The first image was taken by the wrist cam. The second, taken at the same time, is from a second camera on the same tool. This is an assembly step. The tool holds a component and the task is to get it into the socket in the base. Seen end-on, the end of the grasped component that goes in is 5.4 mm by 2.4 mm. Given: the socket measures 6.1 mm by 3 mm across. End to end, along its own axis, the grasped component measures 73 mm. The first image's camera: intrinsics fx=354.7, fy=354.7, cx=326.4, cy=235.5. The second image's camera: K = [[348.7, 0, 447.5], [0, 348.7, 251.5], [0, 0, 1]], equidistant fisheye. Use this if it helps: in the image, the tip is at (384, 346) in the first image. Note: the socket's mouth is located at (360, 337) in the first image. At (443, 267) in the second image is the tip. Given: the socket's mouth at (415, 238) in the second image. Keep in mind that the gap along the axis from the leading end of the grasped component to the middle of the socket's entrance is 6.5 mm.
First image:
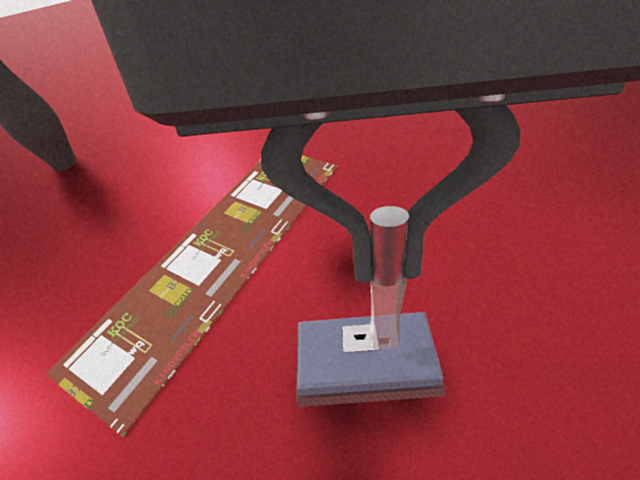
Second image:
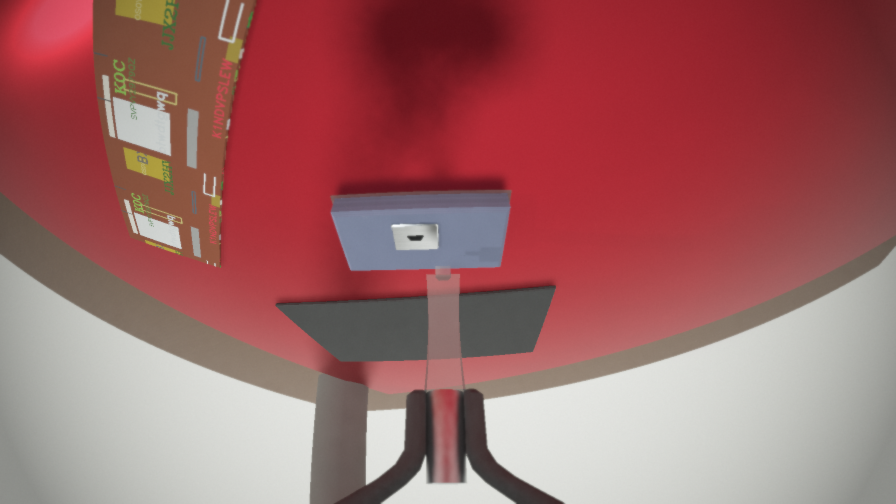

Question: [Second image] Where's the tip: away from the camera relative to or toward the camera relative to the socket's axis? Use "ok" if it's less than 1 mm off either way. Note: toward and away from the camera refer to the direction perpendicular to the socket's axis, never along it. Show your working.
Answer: The second image: tip at (443, 267), socket at (415, 238)
The first image: tip at (384, 346), socket at (360, 337)
Let g be the gap along the axis, d the offset away from the second image's camera, and s the offset to the right in the second image
s ≈ 9.9 mm
In the second image it looks 10.2 mm out along the axis: 0.73 g + 0.68 d - 0.04 s = 10.2
In the first image it looks -4.0 mm out along the axis: 0.49 g - 0.87 d + 0.02 s = -4.0
Solving: g = 6.6 mm, d = 8.5 mm
Final answer: away
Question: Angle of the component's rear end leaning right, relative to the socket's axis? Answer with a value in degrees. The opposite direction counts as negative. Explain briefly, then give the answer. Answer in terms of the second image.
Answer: Tip at (443, 267)
50 mm back along its center line: (445, 403)
If it were straight, that would be at (446, 404)
The difference has a component of 1.4 px left
At about 3.49 px/mm, that's 1.4 / 3.49 = 0.4 mm
Its rear end leans asin(0.4 / 50) = 0° that way
Final answer: 0
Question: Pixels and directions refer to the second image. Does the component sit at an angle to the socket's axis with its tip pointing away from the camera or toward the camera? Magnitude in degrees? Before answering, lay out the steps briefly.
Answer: If it were straight, the component would be seen about 52° from end-on
It's seen about 51° from end-on
Its rear end leans 52 - 51 = 1° toward the camera, so its tip points away from the camera
Final answer: away, 1°
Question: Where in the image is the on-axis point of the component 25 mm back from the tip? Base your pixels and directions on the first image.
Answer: (385, 313)
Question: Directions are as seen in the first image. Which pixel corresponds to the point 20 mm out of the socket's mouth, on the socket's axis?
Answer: (359, 312)
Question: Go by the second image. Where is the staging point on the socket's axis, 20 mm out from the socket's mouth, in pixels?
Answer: (413, 284)
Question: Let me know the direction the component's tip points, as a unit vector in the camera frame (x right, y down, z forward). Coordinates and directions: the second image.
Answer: [-0.02, -0.75, 0.66]
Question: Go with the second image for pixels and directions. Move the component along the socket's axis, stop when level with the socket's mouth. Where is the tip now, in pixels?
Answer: (442, 253)
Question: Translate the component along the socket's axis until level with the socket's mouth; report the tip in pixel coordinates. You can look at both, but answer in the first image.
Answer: (383, 353)
